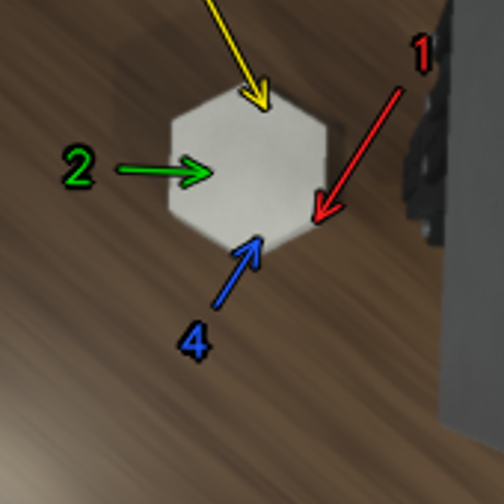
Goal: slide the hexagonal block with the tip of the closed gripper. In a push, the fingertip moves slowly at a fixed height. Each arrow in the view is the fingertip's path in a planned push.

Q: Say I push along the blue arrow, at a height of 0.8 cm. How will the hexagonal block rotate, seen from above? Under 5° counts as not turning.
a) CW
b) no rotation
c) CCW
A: c
